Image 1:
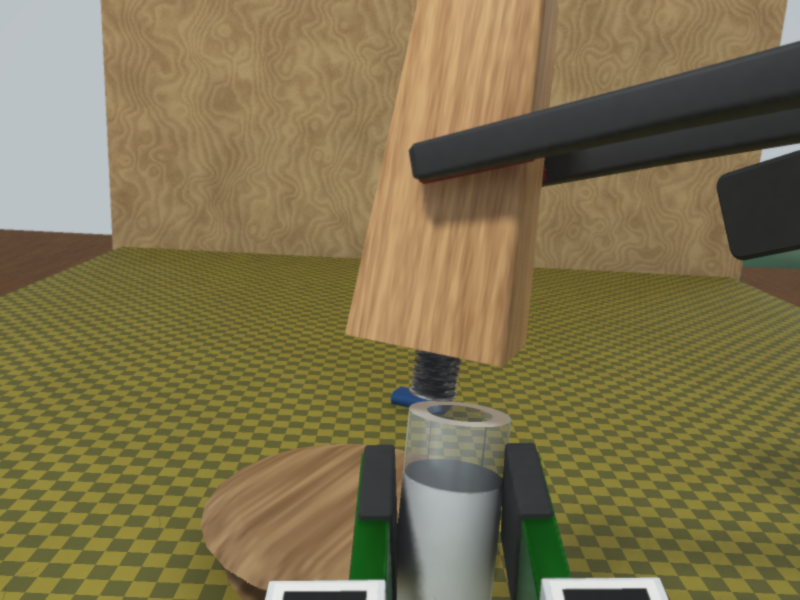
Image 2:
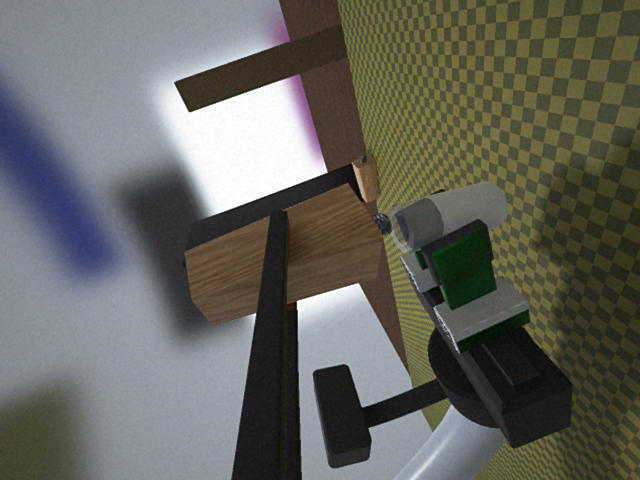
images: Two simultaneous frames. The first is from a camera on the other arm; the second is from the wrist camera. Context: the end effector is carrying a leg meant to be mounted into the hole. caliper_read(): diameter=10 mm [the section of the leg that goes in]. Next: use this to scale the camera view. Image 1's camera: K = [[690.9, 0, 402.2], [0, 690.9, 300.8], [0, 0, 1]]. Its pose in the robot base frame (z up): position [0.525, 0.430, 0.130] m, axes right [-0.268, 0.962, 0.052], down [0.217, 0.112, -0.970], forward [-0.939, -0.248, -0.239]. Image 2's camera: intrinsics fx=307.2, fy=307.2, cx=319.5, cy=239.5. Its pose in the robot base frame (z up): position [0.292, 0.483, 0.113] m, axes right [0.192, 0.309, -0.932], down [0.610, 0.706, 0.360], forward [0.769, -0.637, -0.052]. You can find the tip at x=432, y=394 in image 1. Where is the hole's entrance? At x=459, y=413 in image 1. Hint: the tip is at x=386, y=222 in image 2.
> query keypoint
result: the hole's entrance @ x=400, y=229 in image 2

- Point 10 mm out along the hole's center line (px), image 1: x=464, y=364
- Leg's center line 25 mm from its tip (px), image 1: x=451, y=274
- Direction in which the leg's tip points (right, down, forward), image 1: [-0.14, 0.98, 0.14]
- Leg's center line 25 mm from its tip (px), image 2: x=332, y=242
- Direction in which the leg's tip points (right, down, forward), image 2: [0.93, -0.32, 0.19]
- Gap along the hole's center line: 3.1 mm
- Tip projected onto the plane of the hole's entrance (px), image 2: x=393, y=221
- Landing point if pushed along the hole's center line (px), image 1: x=430, y=409
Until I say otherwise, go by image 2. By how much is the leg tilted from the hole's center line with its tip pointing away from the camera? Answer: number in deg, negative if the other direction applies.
0
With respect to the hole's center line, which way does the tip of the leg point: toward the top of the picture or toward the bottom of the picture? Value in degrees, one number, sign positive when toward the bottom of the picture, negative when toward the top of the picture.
-4
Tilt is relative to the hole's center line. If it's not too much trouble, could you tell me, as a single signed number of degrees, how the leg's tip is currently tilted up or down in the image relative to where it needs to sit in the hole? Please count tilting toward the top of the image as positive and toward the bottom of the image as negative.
+4°
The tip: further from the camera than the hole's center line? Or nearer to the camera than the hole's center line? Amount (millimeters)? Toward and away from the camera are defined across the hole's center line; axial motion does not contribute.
Further, 4.4 mm
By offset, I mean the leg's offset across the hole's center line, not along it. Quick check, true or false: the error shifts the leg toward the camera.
False
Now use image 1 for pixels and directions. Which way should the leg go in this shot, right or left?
It should go right.
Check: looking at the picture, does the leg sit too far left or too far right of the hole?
Too far left
